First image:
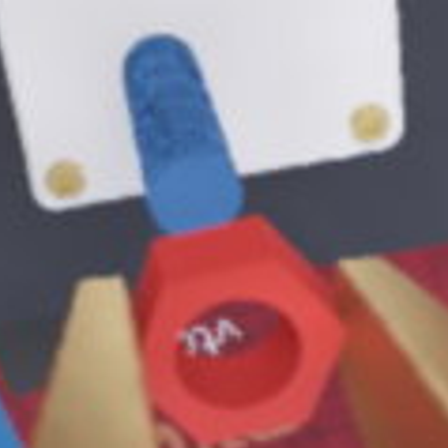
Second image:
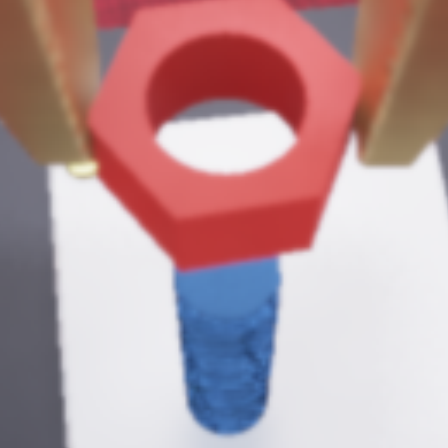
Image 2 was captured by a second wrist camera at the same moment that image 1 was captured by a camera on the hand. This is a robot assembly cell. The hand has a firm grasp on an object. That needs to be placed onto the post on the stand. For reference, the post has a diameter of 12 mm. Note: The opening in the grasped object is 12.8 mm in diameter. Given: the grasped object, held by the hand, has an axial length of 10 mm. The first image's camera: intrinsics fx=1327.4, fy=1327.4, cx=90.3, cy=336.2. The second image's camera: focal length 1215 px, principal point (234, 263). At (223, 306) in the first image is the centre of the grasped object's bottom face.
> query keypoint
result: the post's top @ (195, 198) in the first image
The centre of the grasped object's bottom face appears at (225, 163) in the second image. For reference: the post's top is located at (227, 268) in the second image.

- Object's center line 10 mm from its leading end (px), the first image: (237, 354)
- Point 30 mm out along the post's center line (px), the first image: (231, 323)
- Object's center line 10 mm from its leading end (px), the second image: (226, 101)
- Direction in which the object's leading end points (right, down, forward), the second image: [-0.01, 0.41, 0.91]
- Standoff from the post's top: 25.2 mm
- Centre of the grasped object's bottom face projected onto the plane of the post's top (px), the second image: (226, 275)
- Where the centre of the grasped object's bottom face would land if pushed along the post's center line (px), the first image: (195, 204)
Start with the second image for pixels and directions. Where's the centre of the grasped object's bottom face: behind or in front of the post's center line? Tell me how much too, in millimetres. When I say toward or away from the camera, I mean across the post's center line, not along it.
In front, 0.8 mm
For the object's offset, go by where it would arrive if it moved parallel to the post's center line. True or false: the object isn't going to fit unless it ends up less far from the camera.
False
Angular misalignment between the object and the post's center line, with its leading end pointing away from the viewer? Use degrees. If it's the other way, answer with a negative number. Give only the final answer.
-1
